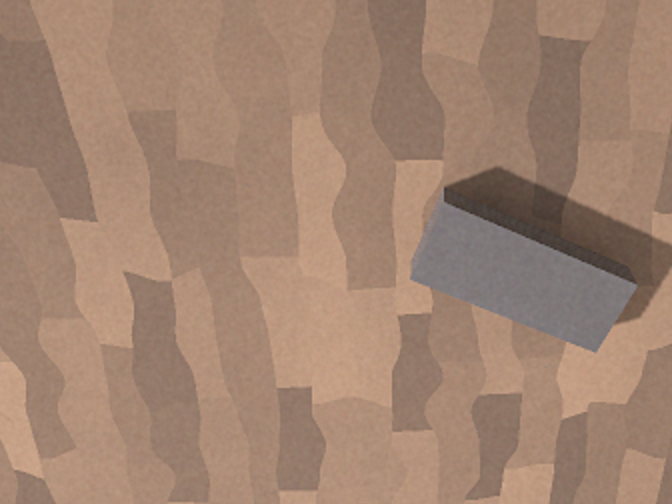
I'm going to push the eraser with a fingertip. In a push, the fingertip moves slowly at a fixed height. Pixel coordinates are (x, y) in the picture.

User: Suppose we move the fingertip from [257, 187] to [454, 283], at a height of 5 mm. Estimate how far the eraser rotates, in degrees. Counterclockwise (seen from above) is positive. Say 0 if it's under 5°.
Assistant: 23
